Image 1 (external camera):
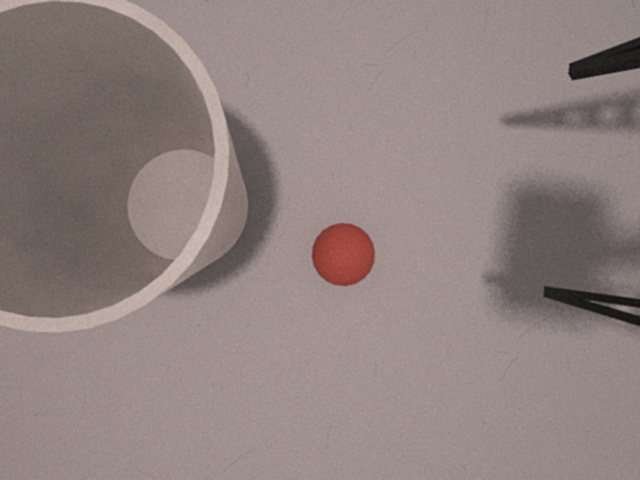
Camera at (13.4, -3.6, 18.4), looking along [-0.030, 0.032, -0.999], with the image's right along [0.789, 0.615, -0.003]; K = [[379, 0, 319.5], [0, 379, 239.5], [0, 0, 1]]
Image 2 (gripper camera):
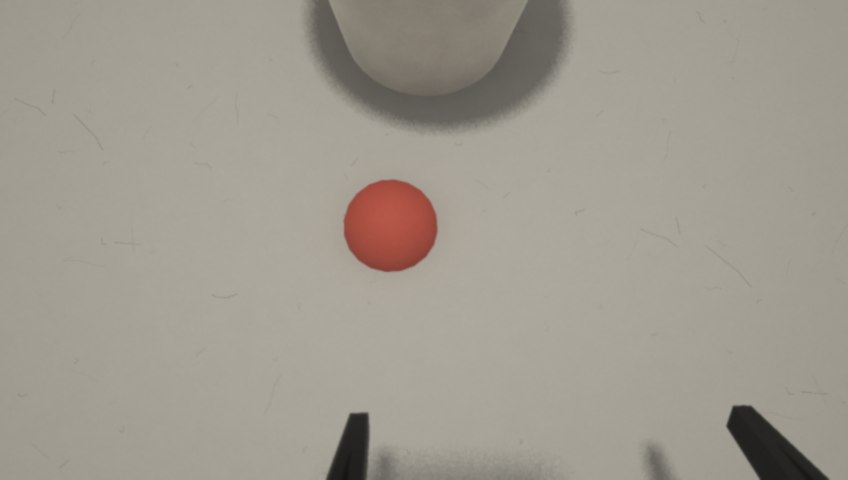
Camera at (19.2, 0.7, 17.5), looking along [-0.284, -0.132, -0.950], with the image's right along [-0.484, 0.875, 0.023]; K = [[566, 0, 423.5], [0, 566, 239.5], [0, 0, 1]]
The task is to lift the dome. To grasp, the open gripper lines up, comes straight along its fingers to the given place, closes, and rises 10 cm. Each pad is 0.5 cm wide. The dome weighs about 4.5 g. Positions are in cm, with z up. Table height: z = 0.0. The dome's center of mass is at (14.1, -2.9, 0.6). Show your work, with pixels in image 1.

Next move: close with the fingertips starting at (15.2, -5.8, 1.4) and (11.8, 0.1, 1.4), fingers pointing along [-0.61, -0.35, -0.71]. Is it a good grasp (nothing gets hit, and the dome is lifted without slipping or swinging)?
Open fingertips: (323, 321) and (344, 171)
Their height above the table: 1.4 cm
Way in: clear.
The fingers overlap it by 0.5 cm from their tips.
They meet a corner or a slope.
That's too steep for friction to hold.
Answer: No
